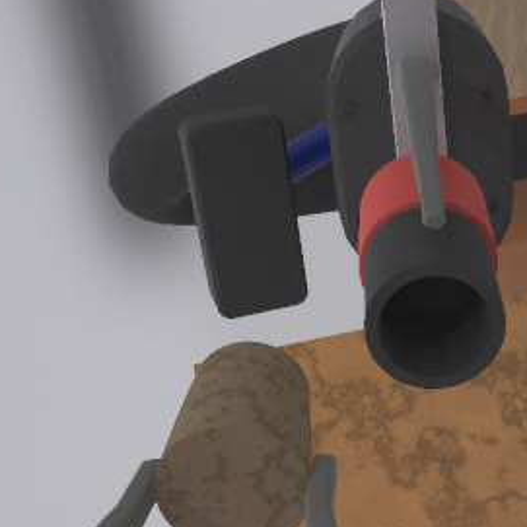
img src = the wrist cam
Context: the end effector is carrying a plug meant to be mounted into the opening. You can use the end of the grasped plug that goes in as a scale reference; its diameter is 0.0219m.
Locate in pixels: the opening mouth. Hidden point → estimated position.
[435, 328]

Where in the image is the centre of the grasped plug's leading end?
[251, 392]

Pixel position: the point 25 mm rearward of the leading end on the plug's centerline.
[235, 477]

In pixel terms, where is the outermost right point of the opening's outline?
[491, 330]

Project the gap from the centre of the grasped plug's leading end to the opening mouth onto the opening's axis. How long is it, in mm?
28.9 mm

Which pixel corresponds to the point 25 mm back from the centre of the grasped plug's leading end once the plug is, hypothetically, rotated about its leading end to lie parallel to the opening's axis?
[235, 477]

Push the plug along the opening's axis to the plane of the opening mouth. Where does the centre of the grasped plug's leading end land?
[266, 316]

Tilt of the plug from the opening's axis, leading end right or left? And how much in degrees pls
0°

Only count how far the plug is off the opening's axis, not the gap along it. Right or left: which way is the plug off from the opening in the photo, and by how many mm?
Left, 33.1 mm

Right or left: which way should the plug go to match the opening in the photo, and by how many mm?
Right, 33.1 mm

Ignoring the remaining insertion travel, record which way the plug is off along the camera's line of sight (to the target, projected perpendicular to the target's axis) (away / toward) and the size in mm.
Toward, 1.0 mm

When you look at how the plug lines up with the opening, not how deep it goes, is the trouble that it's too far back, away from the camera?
No
